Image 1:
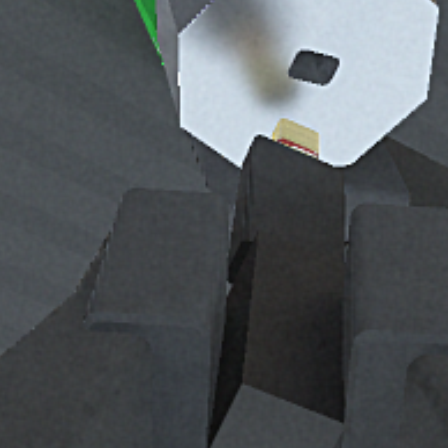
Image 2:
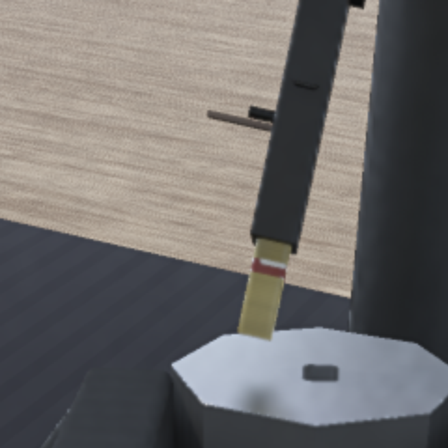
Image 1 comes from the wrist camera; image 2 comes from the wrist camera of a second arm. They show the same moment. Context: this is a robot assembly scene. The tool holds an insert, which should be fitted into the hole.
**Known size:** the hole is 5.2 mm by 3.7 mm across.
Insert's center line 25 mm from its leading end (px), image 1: x=288, y=237
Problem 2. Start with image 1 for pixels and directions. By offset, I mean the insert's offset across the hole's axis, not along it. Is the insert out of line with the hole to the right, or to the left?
left
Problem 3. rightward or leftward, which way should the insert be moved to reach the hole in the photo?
rightward
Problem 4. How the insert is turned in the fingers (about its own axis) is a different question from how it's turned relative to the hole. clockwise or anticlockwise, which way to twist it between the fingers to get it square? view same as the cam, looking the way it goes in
anticlockwise
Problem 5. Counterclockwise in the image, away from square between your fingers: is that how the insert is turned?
No
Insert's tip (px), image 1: x=295, y=137
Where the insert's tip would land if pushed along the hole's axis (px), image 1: x=288, y=118
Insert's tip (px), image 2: x=254, y=337
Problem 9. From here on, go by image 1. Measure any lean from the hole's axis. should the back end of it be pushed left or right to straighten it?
right
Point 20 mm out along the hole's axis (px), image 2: x=330, y=168
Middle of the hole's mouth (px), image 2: x=320, y=373
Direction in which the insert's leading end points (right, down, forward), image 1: [0.05, -0.55, 0.84]
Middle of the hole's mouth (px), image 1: x=313, y=67
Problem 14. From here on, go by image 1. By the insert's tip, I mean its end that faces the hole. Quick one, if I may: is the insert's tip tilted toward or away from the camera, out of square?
Away
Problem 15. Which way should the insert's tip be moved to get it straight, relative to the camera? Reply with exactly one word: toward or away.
toward
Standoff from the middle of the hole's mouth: 0.0035 m
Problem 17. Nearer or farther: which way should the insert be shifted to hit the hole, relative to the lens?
Nearer
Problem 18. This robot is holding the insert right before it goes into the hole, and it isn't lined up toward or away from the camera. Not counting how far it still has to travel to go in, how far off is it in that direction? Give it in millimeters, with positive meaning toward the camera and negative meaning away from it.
-5.1 mm
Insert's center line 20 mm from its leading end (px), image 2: x=297, y=134
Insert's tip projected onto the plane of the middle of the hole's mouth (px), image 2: x=254, y=370
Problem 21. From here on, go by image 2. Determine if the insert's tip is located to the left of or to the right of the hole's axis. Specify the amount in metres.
0.0068 m left
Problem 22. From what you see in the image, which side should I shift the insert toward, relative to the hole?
The right
